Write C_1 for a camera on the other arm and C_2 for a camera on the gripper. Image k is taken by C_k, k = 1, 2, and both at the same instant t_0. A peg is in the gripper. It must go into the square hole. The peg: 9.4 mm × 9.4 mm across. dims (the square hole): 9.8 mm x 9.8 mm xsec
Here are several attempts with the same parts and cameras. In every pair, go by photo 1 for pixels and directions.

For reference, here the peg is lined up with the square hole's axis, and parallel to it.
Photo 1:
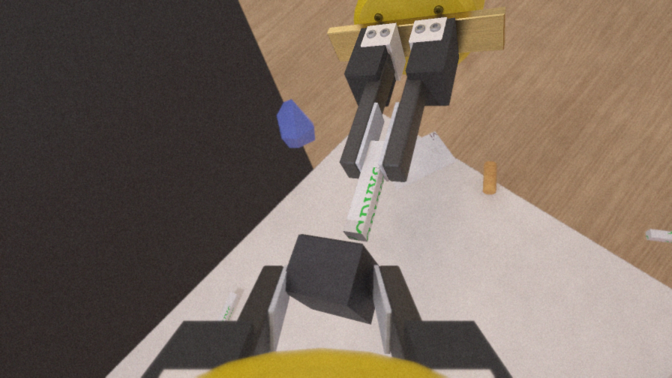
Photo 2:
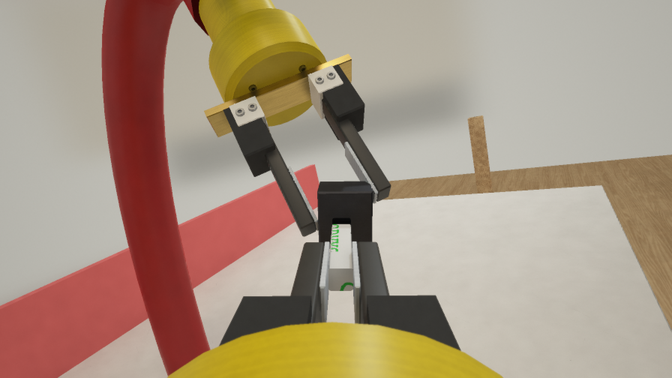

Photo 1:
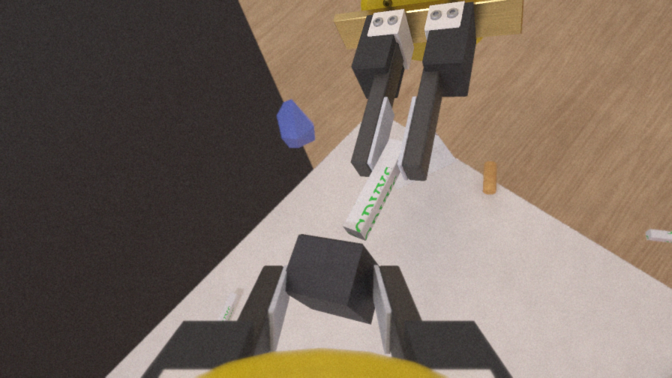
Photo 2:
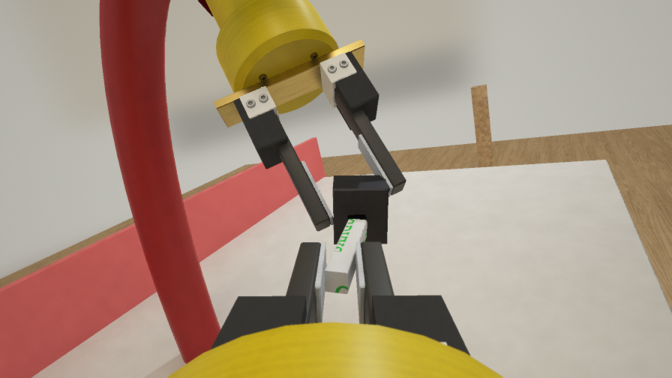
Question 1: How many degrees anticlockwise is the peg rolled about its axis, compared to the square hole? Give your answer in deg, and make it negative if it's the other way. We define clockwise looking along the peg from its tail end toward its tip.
0.0
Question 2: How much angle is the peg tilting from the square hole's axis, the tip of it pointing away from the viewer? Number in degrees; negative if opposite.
4.4
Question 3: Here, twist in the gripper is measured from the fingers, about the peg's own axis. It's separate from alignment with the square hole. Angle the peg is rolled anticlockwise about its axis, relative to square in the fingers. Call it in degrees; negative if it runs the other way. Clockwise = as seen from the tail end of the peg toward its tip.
0.0
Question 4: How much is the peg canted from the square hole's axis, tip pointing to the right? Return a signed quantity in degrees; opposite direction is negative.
-11.0
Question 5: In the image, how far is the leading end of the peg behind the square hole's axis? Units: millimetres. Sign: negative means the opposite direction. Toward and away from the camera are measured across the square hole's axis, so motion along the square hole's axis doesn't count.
-1.6
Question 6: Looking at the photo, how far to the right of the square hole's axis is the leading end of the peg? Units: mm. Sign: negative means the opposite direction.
-0.8
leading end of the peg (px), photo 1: (354, 233)
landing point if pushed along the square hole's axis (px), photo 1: (348, 254)
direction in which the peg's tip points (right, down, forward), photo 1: [-0.46, 0.82, -0.32]

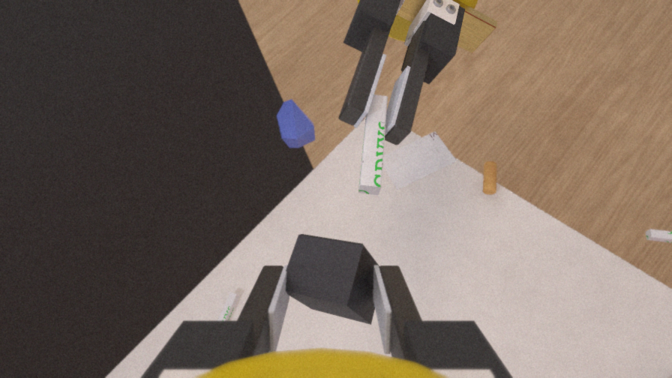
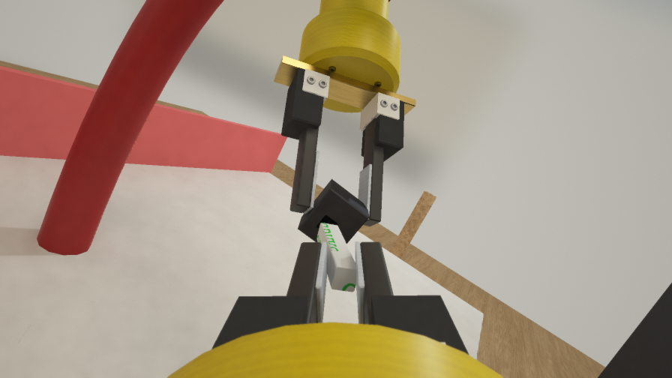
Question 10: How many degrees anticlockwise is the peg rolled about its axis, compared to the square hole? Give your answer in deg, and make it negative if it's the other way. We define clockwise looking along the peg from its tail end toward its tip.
24.2
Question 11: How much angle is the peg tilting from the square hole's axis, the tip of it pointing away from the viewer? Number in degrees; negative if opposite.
2.2
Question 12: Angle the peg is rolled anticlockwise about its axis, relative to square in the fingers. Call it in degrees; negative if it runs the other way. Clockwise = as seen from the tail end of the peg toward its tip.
-14.8
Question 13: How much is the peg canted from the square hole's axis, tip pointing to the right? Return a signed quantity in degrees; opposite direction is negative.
10.1
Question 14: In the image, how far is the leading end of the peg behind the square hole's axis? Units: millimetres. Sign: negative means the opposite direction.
-7.1
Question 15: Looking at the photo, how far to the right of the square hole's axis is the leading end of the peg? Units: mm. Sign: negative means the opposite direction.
0.4
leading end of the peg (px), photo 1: (369, 190)
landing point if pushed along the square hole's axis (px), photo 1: (352, 251)
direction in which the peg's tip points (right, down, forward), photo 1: [-0.11, 0.91, -0.39]

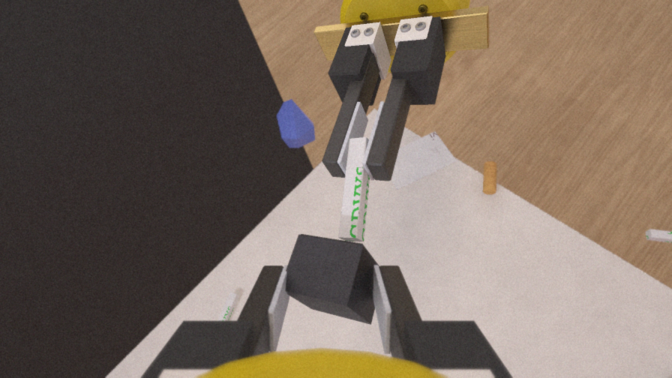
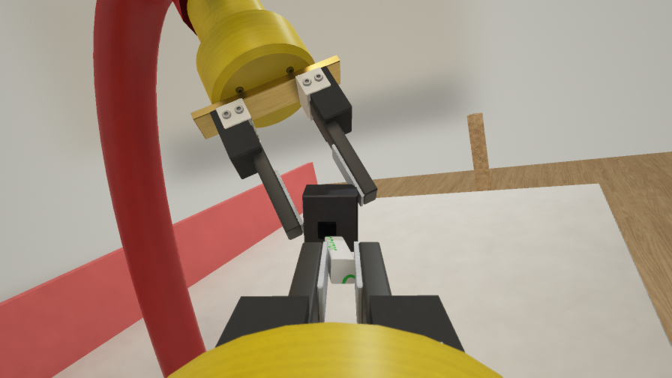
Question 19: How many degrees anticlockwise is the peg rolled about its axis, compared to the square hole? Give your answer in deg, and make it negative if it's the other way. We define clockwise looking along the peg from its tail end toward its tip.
-3.3
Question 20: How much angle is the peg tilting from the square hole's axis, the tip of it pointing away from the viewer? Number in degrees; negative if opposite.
8.7
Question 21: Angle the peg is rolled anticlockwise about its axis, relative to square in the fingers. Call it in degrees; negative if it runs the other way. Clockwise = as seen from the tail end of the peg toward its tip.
-2.7
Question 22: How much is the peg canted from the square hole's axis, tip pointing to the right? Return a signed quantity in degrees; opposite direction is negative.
10.2
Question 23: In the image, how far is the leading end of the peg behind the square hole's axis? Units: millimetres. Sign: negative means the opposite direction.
6.0
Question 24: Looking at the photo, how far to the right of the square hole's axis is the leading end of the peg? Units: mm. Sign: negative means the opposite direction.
-1.4
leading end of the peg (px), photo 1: (351, 239)
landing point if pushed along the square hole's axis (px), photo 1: (345, 258)
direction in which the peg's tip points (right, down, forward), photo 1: [-0.11, 0.95, -0.28]
